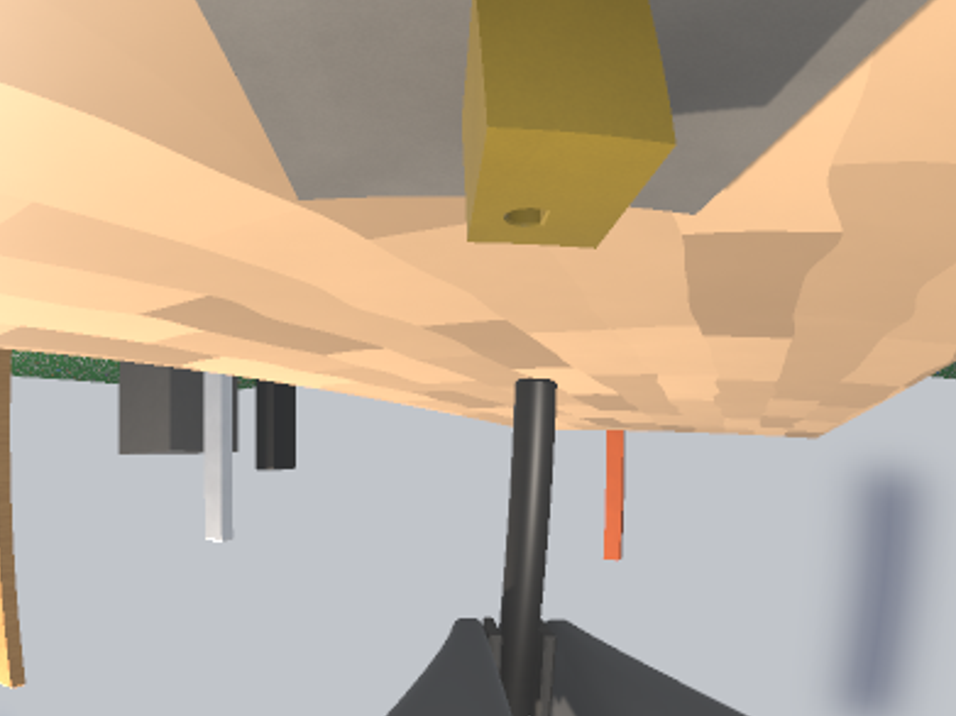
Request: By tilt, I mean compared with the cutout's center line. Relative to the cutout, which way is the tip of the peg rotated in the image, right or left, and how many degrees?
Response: Right, 3 degrees

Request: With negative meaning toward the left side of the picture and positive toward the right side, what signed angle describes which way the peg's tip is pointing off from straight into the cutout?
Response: +3°

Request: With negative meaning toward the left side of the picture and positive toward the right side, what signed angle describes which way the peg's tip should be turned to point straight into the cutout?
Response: -3°
